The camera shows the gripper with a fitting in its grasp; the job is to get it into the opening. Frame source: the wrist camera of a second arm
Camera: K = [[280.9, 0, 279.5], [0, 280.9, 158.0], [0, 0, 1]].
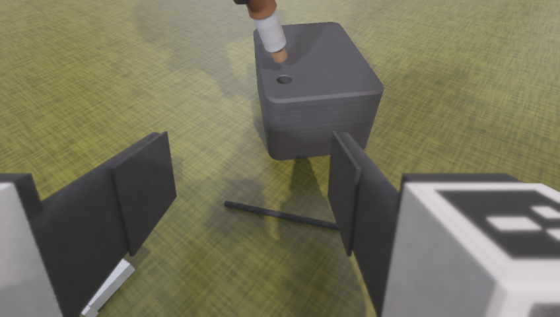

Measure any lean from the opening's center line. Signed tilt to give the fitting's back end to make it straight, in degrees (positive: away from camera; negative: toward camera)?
+11°
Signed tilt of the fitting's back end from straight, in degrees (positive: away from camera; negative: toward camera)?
-11°
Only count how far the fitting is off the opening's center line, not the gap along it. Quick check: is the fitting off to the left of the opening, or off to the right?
It's off to the left.
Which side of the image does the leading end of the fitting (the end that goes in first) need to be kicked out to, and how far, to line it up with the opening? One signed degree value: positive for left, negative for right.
17°
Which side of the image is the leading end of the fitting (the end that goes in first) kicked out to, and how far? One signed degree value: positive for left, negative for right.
-17°
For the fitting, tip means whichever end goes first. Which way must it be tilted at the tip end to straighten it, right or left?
left
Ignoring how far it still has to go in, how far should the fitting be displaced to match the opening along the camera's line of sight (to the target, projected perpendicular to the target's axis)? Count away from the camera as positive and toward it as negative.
-4.6 mm
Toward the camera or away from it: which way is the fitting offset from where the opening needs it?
Away
